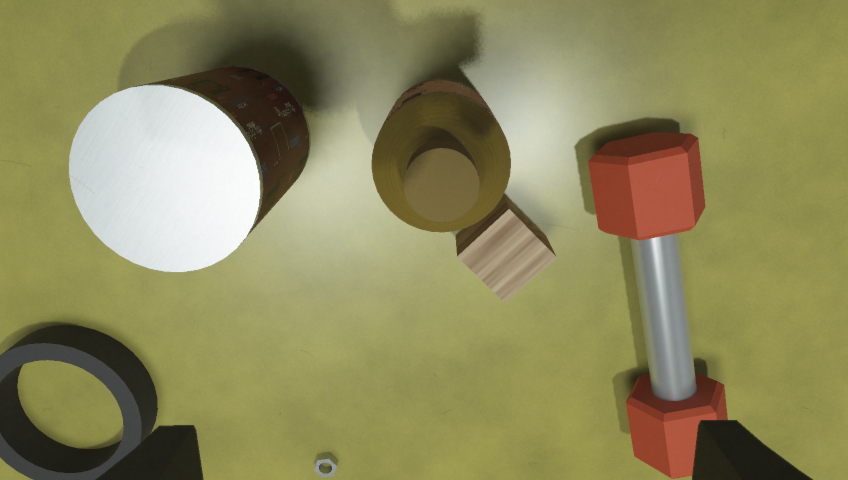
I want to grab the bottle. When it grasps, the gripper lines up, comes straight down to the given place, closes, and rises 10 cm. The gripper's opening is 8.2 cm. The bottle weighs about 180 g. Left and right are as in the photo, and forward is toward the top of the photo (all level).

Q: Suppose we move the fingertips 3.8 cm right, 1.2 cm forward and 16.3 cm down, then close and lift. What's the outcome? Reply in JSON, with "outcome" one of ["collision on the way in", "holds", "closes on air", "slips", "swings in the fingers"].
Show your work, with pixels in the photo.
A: Open fingertips: [432, 178] and [644, 174]
Their height above the table: 10.5 cm
Way in: a finger hits the bottle at [420, 203].
Answer: {"outcome": "collision on the way in"}
